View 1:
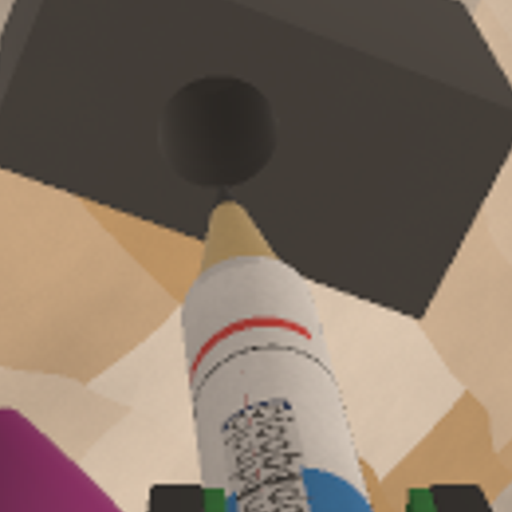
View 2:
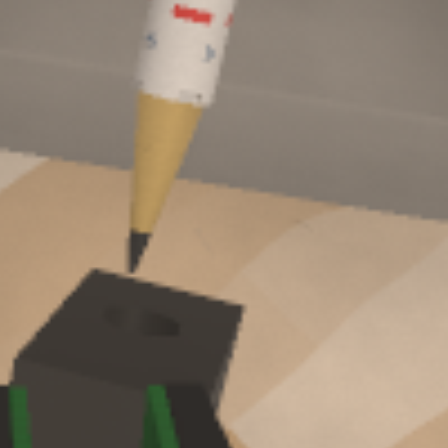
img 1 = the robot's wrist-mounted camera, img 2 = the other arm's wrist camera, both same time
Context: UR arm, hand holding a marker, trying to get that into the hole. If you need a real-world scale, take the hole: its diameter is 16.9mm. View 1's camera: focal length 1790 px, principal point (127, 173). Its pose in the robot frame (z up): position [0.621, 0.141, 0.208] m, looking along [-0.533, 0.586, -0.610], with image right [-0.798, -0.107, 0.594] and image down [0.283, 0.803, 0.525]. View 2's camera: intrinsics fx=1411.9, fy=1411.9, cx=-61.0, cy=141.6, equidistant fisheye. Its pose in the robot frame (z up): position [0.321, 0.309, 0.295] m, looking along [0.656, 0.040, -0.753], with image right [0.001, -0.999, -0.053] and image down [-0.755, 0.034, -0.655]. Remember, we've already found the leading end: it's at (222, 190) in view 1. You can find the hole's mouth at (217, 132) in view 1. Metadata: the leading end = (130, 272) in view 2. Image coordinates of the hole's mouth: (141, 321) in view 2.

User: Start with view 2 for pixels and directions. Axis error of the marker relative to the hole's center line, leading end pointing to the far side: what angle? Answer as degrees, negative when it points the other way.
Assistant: 1.1
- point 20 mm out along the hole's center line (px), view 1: (226, 191)
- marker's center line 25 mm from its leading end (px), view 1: (239, 272)
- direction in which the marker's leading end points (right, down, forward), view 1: [-0.03, -0.39, 0.92]
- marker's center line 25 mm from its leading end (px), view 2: (159, 151)
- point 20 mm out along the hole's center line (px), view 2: (163, 226)
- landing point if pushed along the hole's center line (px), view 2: (120, 318)
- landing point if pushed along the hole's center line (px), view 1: (218, 162)

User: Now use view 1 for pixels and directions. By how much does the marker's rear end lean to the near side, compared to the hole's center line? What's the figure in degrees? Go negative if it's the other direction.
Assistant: 0.3

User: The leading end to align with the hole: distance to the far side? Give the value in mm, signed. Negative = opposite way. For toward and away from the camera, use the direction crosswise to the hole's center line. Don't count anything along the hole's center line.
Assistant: -4.5

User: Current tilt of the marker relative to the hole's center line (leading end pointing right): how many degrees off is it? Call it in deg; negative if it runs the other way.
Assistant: -1.4
